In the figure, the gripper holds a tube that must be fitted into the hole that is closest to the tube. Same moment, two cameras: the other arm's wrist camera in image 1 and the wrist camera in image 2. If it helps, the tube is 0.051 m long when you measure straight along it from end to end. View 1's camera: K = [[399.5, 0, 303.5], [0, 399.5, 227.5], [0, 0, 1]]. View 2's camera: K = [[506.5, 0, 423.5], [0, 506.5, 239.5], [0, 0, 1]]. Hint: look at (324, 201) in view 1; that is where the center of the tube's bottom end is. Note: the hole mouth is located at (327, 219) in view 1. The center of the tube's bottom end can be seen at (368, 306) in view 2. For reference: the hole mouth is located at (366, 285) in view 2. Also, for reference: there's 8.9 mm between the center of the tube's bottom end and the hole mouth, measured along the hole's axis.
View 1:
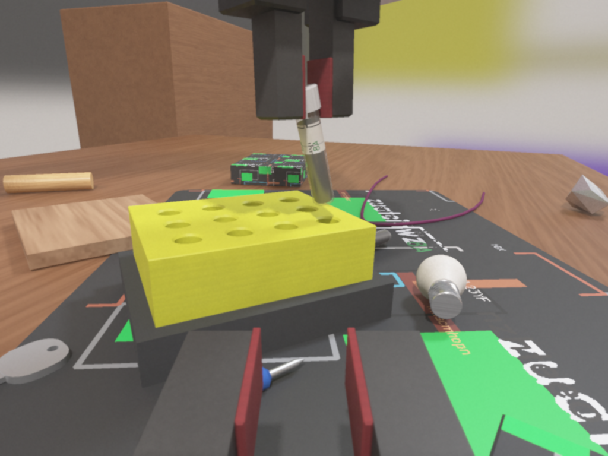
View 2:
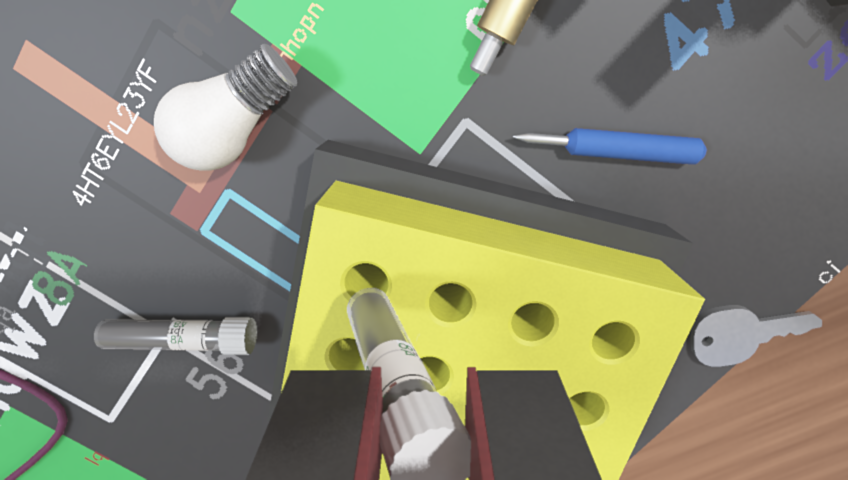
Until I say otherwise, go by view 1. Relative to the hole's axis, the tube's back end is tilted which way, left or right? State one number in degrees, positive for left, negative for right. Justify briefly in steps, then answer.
Leading end at (324, 201)
30 mm back along its center line: (311, 139)
If it were straight, that would be at (326, 134)
The difference has a component of 14.0 px left
At about 2.31 px/mm, that's 14.0 / 2.31 = 6.1 mm
Its back end leans asin(6.1 / 30) = 12° that way, so its leading end points right
=> 12

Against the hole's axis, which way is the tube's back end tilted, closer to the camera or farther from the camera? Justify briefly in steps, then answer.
If it were straight, the tube would be seen about 76° from end-on
It's seen about 64° from end-on
Its back end leans 76 - 64 = 12° closer to the camera, so its leading end points farther from the camera
=> closer

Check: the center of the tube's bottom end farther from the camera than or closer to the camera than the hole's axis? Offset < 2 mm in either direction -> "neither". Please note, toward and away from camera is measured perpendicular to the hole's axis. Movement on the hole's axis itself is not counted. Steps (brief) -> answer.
View 1: leading end at (324, 201), hole at (327, 219)
View 2: leading end at (368, 306), hole at (366, 285)
Let g be the gap along the axis, d the offset away from view 1's camera, and s the offset to the right in view 1
s ≈ -2.0 mm
In view 1 it looks 8.5 mm out along the axis: 0.96 g + 0.29 d = 8.5
In view 2 it looks 4.5 mm out along the axis: 0.43 g + 0.8 d - 0.42 s = 4.5
Solving: g = 8.9 mm, d = -0.2 mm
=> neither

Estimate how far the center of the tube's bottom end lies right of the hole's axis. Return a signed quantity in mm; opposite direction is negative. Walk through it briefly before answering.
Leading end at (324, 201), hole at (327, 219)
Gap along the axis ≈ 8.9 mm
Pushed straight in, it lands at (323, 219)
Its miss has a component of 4.2 px left
Scale that way ≈ 2.13 px/mm
Offset = 4.2 / 2.13 = 2.0 mm
=> -2.0

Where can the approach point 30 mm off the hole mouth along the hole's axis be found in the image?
(330, 155)

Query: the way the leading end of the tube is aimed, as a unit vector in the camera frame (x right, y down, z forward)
[0.20, 0.85, 0.48]

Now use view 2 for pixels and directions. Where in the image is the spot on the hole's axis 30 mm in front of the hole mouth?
(346, 350)

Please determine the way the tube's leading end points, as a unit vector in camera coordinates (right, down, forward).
[-0.28, -0.31, 0.91]

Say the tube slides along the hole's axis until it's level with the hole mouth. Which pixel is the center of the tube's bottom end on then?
(372, 289)

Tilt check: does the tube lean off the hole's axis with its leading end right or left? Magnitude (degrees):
left, 16°

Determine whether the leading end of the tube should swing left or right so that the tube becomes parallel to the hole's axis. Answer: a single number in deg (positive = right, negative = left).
16

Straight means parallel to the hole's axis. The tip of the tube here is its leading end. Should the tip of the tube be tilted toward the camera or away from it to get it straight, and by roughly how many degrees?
Toward the camera, 5°

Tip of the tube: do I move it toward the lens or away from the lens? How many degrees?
Toward the lens, 5°
